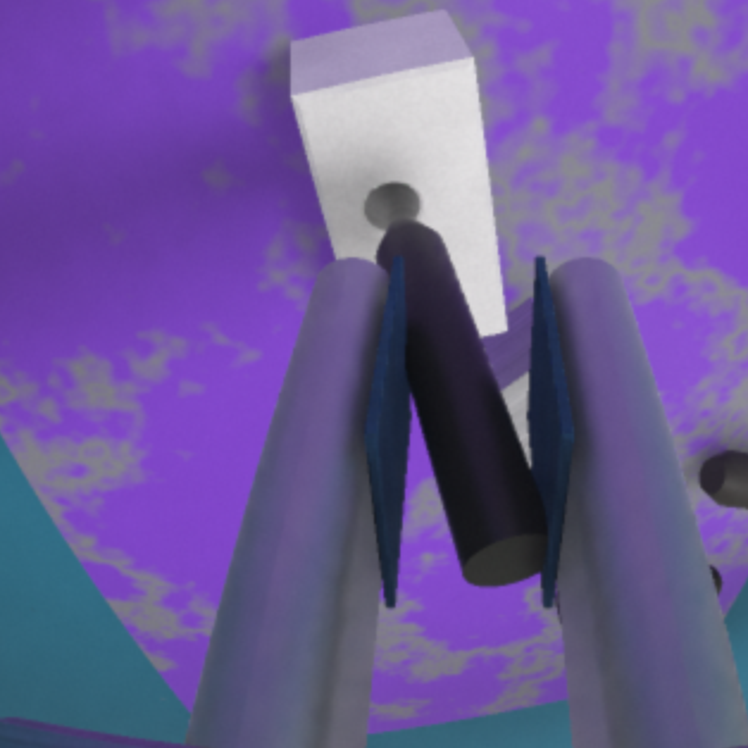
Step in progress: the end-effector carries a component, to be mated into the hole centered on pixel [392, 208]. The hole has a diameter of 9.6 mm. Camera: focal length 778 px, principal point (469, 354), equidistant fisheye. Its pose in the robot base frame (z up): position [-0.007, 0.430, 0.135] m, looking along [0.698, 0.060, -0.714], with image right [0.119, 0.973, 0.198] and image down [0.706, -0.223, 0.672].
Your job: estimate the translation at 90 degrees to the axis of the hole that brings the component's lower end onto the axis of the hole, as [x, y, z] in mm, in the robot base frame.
[11.0, -0.6, 0.0]
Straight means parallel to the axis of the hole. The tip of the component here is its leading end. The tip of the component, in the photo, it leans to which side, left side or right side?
left
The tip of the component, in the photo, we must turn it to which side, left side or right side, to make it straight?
right
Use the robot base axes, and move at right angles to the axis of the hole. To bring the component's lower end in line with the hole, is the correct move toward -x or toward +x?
+x
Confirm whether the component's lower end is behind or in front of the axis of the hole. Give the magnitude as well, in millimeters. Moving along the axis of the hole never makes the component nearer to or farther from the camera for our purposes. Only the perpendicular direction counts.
in front, 11.0 mm
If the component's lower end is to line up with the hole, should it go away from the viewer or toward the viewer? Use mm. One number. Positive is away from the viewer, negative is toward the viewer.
+11.0
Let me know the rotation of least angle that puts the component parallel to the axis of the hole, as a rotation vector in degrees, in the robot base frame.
[3, -3, 0]
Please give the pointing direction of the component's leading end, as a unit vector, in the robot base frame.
[-0.06, -0.05, -1.00]
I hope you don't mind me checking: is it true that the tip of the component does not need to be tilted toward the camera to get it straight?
Yes
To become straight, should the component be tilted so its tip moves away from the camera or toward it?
It should be tilted so its tip moves away from the camera.
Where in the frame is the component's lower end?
(402, 229)
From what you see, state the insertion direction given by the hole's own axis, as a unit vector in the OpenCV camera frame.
[-0.20, -0.67, 0.71]
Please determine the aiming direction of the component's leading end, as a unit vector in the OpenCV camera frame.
[-0.25, -0.70, 0.67]
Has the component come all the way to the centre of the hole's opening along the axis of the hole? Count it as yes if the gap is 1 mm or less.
no
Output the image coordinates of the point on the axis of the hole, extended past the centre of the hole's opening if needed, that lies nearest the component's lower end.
(411, 292)
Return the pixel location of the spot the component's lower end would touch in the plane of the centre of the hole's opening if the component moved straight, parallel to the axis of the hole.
(384, 151)
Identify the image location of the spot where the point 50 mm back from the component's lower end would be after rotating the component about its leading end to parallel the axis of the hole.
(479, 542)
